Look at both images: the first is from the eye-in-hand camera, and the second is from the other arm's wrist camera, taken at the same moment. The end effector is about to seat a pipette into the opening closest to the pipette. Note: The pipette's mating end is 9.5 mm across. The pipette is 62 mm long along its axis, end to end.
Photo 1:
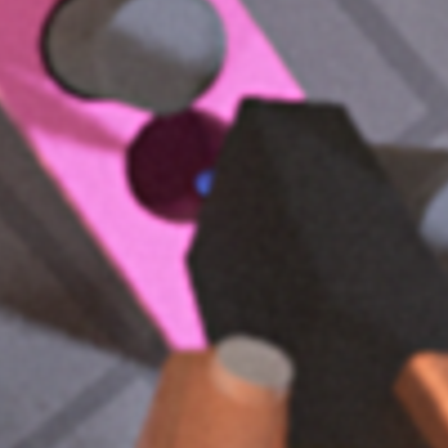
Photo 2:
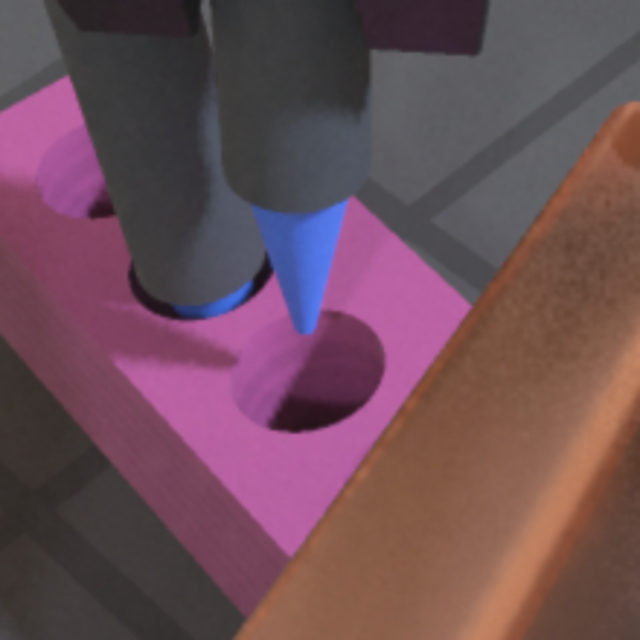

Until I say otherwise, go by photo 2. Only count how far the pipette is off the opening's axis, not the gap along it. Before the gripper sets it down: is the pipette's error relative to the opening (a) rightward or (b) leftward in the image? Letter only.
a

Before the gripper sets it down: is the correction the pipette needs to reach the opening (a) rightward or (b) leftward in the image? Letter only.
b

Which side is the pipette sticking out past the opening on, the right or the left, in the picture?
right

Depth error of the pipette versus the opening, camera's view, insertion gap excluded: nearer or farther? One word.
nearer

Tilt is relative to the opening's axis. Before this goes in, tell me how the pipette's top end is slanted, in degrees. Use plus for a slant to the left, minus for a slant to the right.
-8°
